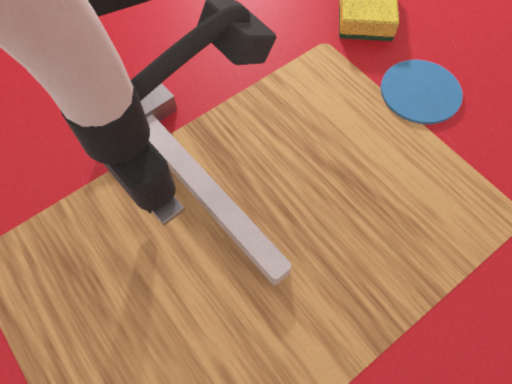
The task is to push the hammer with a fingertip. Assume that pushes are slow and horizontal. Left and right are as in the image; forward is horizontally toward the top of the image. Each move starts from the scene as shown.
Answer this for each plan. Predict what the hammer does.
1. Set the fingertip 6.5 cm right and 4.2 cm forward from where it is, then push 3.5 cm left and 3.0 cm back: It slides, and turns clockwise by about 20° (seen from above).
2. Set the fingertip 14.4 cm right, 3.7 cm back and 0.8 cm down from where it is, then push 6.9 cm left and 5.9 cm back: It slides, and turns clockwise by about 20° (seen from above).
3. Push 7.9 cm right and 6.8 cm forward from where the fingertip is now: It slides, and turns counterclockwise by about 40° (seen from above).
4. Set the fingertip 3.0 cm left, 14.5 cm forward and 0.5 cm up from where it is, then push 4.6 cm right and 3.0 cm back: It slides, and turns clockwise by about 35° (seen from above).
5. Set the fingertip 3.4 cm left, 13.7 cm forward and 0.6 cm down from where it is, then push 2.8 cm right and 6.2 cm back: It slides along with almost no turn.
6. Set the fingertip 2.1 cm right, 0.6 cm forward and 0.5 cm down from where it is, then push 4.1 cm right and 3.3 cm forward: It slides, and turns counterclockwise by about 20° (seen from above).
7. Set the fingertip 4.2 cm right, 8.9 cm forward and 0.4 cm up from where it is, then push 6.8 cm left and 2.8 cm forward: It slides, and turns counterclockwise by about 20° (seen from above).
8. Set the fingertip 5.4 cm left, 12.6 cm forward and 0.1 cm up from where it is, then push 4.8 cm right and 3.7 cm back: It slides along with almost no turn.
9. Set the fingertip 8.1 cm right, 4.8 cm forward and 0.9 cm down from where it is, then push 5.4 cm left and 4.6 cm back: It slides, and turns clockwise by about 25° (seen from above).
